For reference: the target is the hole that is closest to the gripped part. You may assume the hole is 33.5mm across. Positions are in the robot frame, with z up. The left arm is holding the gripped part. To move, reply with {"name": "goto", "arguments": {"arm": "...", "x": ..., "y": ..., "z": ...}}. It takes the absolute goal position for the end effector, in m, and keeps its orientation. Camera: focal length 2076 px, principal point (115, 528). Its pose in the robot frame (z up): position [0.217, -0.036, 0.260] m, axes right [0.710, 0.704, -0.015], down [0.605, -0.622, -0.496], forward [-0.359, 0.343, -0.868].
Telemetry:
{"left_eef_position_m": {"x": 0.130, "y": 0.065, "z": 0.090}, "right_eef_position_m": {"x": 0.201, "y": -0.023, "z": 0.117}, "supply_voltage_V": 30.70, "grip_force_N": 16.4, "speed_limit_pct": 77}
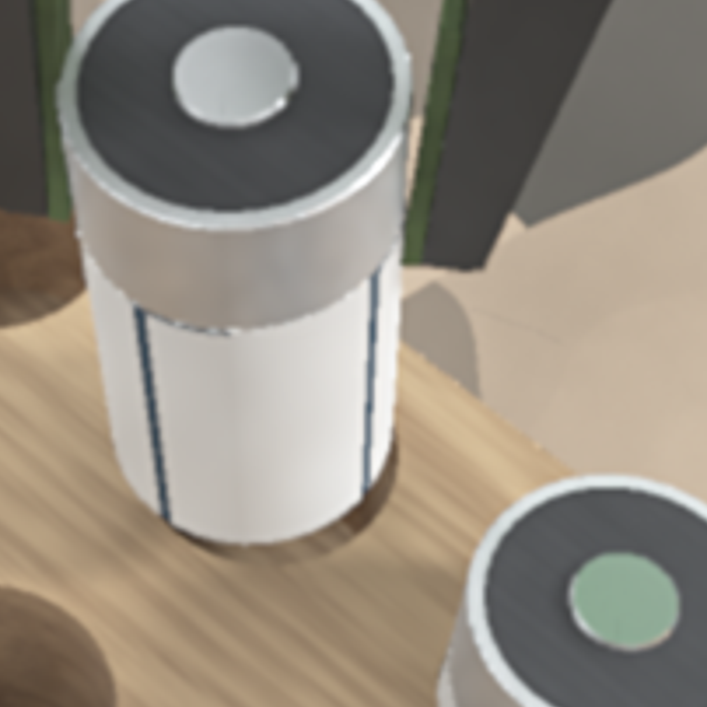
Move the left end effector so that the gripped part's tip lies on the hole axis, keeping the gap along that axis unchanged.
{"name": "goto", "arguments": {"arm": "left", "x": 0.128, "y": 0.071, "z": 0.090}}
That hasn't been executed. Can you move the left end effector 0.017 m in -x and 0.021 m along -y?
{"name": "goto", "arguments": {"arm": "left", "x": 0.113, "y": 0.044, "z": 0.090}}
